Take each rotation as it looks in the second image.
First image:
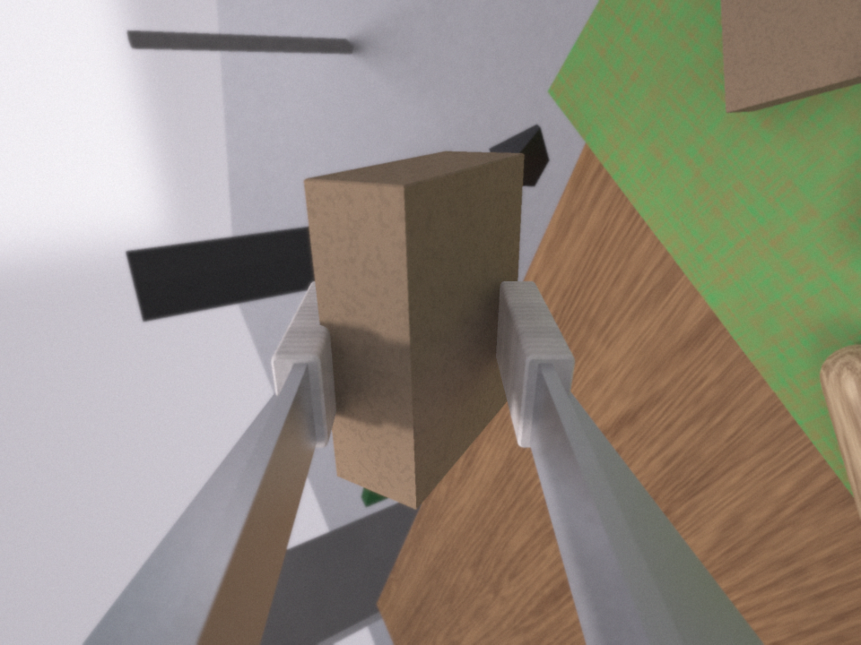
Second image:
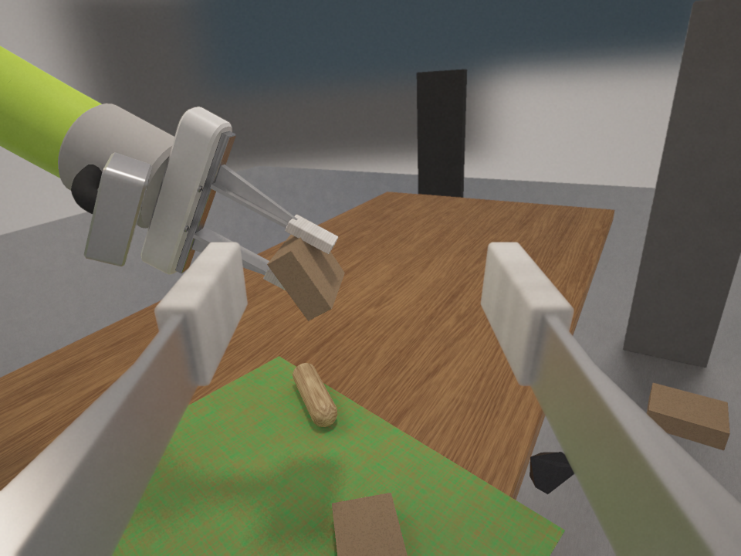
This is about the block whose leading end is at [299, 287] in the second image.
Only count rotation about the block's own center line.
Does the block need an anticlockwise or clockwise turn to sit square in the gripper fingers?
Anticlockwise
